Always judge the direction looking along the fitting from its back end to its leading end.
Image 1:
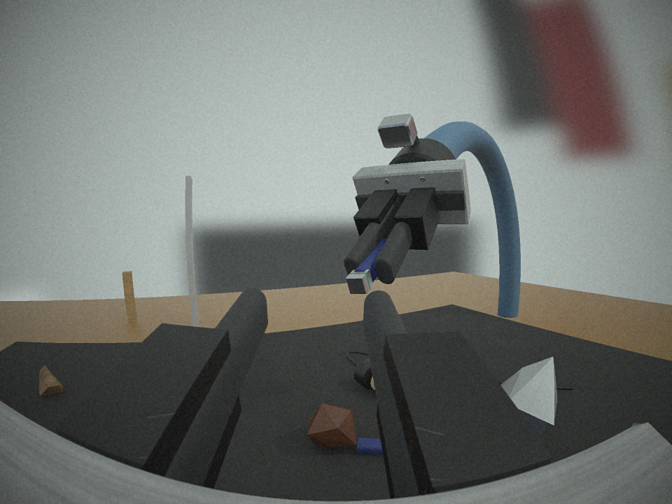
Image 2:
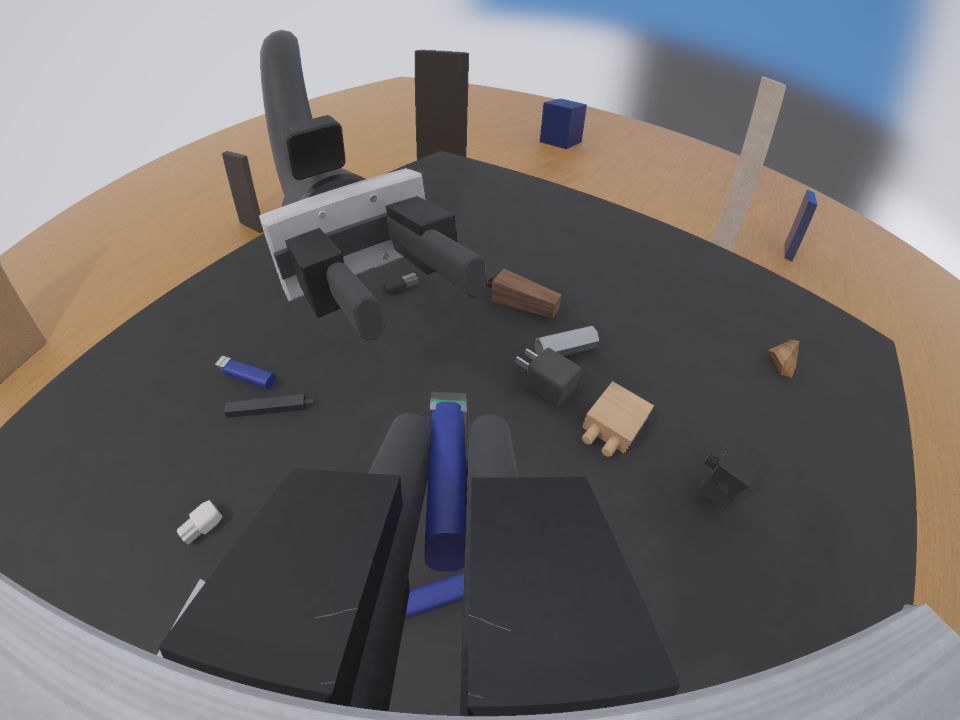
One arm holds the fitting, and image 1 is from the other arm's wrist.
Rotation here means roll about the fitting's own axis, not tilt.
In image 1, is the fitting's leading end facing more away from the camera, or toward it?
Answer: toward
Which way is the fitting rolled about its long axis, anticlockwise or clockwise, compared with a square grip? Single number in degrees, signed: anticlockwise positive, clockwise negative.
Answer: -4
